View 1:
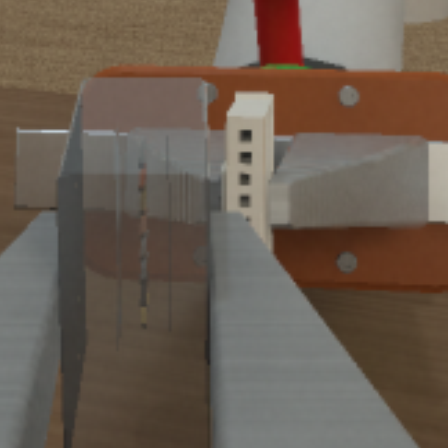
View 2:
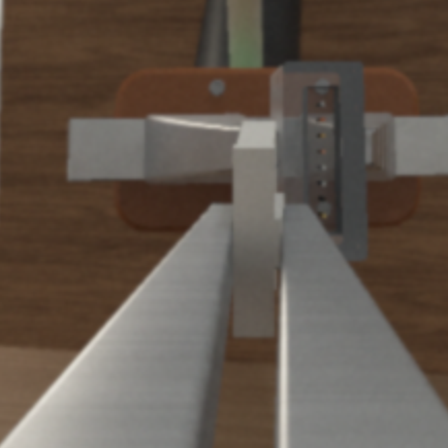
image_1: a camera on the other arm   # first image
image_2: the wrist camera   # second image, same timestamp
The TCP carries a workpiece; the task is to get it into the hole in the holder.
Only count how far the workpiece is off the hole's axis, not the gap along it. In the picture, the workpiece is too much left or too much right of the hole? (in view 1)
Too much right
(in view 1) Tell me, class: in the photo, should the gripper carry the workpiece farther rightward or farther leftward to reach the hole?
It should carry it farther leftward.
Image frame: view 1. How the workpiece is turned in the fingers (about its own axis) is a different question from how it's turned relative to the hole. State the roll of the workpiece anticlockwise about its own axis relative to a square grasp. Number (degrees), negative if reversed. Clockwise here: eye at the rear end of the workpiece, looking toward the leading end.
0
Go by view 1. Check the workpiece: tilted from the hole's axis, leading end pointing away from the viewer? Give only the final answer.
no
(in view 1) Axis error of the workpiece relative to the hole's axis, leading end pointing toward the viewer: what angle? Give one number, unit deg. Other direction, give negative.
14
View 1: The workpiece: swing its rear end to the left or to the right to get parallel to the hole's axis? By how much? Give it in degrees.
left, 6 degrees
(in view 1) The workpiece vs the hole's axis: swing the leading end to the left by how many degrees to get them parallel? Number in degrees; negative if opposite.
-6
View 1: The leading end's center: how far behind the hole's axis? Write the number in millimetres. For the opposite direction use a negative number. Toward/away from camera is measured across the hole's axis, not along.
6.4
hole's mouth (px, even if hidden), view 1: [145, 215]
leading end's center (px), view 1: [244, 211]
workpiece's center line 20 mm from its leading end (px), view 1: [253, 185]
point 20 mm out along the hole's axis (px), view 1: [150, 153]
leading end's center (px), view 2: [259, 199]
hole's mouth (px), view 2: [324, 159]
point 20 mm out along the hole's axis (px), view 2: [341, 161]
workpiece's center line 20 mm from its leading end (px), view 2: [254, 239]
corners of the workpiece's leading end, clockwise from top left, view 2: [243, 120], [275, 120], [275, 276], [243, 276]
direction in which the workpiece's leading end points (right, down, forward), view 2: [0.01, -0.08, 1.00]
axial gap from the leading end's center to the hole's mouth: 14.2 mm
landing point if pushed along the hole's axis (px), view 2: [254, 194]
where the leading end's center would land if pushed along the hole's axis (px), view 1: [249, 260]
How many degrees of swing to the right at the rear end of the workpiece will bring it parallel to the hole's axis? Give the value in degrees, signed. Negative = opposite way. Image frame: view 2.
6
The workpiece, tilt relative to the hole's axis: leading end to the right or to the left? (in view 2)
right
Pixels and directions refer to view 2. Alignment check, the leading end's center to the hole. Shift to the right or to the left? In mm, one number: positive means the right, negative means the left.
13.2
